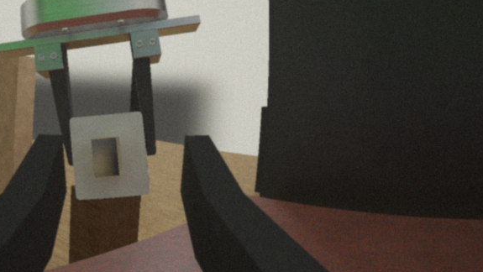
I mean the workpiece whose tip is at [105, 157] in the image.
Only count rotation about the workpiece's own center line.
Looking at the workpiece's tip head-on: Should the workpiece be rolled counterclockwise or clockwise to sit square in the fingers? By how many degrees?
2 degrees counterclockwise

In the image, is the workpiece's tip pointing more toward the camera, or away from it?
toward
